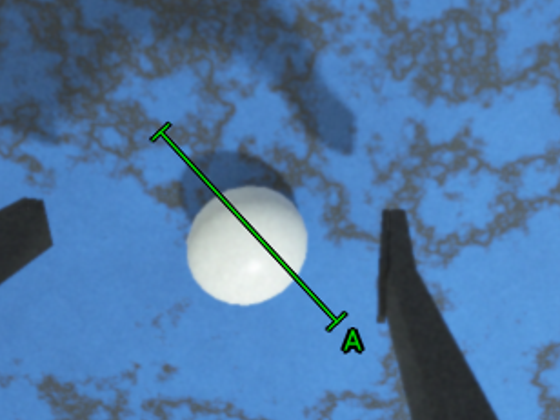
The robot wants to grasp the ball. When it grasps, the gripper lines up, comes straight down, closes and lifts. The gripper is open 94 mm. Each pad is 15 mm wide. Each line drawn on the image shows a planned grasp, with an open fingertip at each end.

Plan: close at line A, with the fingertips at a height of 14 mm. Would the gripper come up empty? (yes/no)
no
